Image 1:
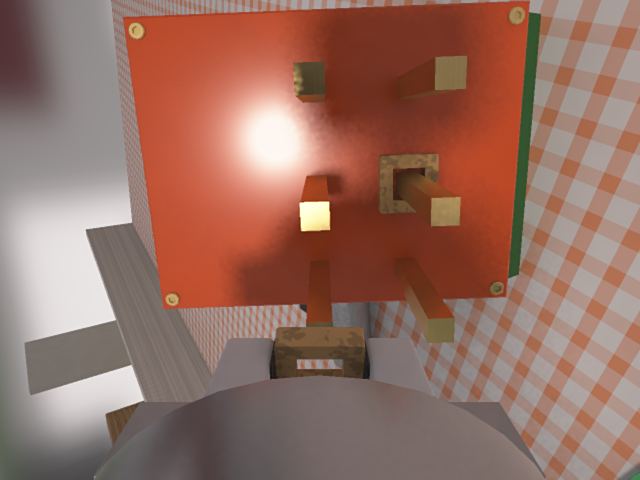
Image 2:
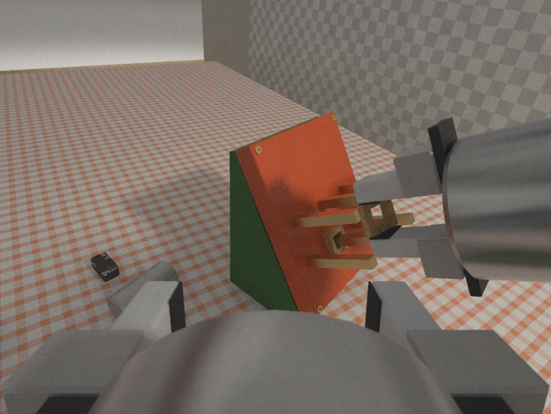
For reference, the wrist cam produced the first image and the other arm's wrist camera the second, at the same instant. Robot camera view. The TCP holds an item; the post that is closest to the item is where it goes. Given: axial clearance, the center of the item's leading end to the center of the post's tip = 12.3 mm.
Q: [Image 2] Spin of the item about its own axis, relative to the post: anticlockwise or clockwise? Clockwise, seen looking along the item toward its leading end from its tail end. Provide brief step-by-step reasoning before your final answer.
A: Across its leading end, its midline runs from (369, 197) to (378, 229)
Matched to the post, that would run from (368, 198) to (379, 229)
So it's rolled about 2° clockwise
=> clockwise
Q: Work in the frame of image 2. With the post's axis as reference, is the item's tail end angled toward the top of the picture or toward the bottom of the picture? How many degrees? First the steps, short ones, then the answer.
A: Leading end at (374, 213)
10 mm back along its center line: (384, 214)
If it were straight, that would be at (387, 212)
The difference has a component of 1.9 px toward the bottom of the picture
At about 1.54 px/mm, that's 1.9 / 1.54 = 1.2 mm
Its tail end leans asin(1.2 / 10) = 7° that way, so its leading end points toward the top of the picture
=> down, 7°
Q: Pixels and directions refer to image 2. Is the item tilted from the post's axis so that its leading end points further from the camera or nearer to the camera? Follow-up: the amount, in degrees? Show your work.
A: If it were straight, the item would be seen about 59° from end-on
It's seen about 39° from end-on
Its tail end leans 59 - 39 = 20° nearer to the camera, so its leading end points further from the camera
=> further, 20°
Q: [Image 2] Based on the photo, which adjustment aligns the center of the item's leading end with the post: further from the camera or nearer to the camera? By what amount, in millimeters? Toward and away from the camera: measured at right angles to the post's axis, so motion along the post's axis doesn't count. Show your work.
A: Image 2: leading end at (374, 213), post at (358, 215)
Image 1: leading end at (319, 354), post at (319, 334)
Let g be the gap along the axis, d the offset away from image 2's camera, and s the offset downward in image 2
s ≈ -0.1 mm
In image 2 it looks 10.4 mm out along the axis: 0.84 g + 0.55 d = 10.4
In image 1 it looks 5.4 mm out along the axis: 0.46 g - 0.84 d + 0.3 s = 5.4
Solving: g = 12.2 mm, d = 0.2 mm
=> nearer, 0.2 mm
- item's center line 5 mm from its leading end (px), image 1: (319, 369)
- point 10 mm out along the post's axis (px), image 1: (319, 351)
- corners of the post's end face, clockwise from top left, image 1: (305, 323), (332, 322), (333, 346), (307, 347)
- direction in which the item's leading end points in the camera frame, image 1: [0.00, -0.60, 0.80]
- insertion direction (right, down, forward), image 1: [0.00, -0.26, 0.96]
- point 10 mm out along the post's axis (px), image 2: (370, 214)
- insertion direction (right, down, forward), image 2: [-0.68, 0.10, 0.73]
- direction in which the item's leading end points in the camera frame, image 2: [-0.39, -0.04, 0.92]
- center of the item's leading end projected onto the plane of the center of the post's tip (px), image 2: (358, 215)
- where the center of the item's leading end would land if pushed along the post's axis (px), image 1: (319, 333)
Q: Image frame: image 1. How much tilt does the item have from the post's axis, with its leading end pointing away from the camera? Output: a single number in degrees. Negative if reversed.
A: -22
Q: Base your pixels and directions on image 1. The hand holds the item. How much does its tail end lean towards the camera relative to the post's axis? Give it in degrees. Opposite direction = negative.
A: -22
